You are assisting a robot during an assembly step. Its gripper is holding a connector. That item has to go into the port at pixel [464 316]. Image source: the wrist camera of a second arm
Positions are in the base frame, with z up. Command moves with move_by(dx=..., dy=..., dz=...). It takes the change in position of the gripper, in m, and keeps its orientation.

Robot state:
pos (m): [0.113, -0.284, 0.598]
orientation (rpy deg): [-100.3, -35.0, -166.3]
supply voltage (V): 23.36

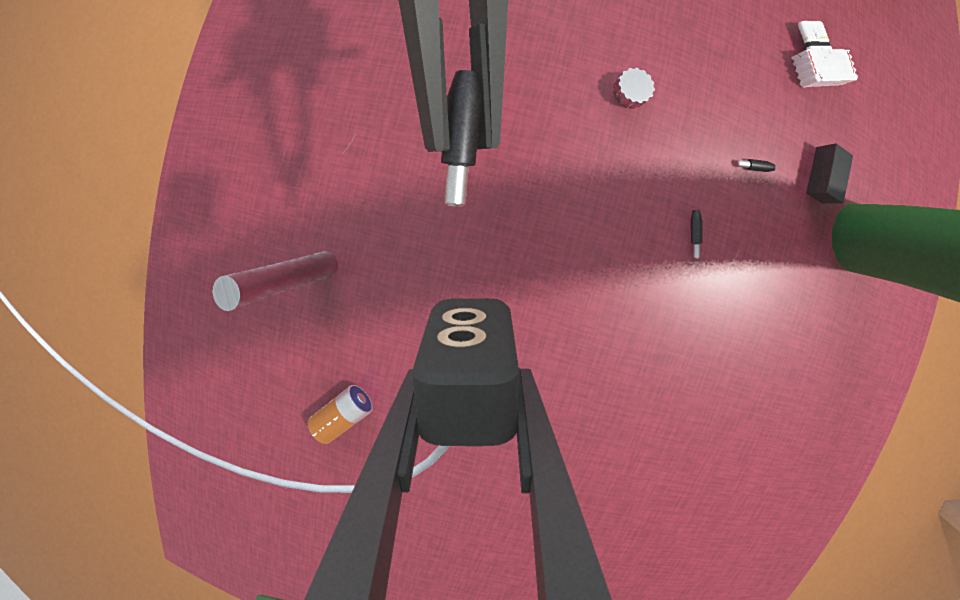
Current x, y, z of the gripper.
[0.113, -0.284, 0.598]
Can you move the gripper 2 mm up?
move_by(dx=0.000, dy=0.000, dz=0.002)
